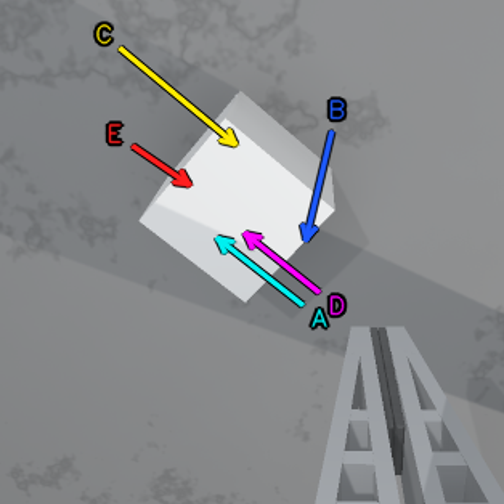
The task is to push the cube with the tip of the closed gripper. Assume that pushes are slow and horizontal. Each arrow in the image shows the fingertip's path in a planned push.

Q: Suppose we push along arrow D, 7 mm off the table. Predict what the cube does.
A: It slides, and turns clockwise by about 25° (seen from above).

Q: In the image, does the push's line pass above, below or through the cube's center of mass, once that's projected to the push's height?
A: Below it

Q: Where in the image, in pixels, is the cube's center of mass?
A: (242, 192)

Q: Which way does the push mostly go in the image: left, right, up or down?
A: left
